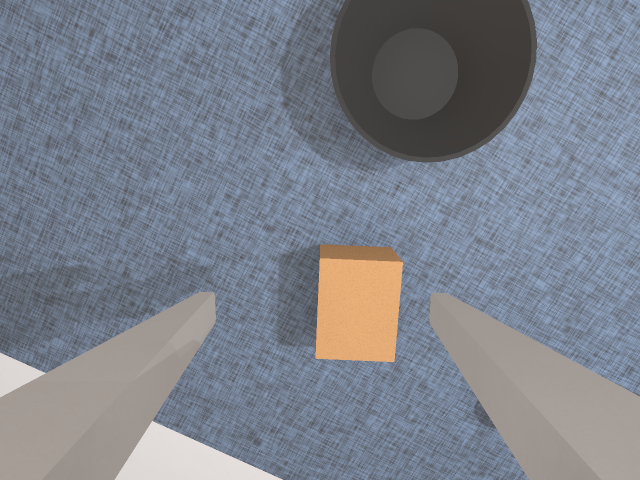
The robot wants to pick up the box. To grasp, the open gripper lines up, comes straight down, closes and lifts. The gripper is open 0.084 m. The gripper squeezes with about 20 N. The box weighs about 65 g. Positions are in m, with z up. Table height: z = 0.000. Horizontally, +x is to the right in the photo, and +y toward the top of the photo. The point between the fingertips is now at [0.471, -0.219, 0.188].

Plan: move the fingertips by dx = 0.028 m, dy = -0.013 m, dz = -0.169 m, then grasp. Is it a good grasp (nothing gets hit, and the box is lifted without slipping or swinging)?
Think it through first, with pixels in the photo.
Open fingertips: [305, 247] and [407, 247]
Their height above the table: 0.019 m
Way in: clear.
The fingers overlap it by 0.032 m from their tips.
Width at the pads: 0.061 m
Once gripped, the pads press on it head-on.
Weight: about 65 g
Center of mass: [355, 299], 0.040 m horizontally from the middle of where it's gripped
The pads can hold that.
Answer: Yes.

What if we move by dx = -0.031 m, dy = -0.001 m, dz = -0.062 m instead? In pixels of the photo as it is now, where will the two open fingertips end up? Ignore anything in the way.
[189, 267] and [342, 267]

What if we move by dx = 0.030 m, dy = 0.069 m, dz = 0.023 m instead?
[283, 115] and [566, 115]

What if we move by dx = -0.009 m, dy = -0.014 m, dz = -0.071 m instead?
[234, 284] and [379, 285]

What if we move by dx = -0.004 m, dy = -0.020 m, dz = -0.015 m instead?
[217, 337] and [408, 338]
